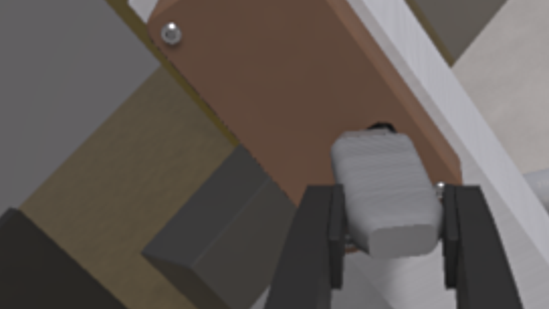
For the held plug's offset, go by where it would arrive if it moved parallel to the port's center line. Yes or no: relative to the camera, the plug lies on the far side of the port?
No
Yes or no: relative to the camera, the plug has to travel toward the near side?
No
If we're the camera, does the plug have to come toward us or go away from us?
away from us
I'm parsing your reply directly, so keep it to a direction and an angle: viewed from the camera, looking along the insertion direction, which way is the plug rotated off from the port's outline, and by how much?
clockwise 33°
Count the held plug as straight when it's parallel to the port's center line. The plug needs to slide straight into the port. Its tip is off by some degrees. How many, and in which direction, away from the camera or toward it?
7 degrees, away from the camera.
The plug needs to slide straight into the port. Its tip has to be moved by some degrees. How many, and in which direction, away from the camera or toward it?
7 degrees, toward the camera.
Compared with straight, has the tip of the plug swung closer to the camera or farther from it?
farther
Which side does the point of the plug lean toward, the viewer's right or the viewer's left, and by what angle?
The viewer's left, 10°
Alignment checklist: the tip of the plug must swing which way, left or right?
right
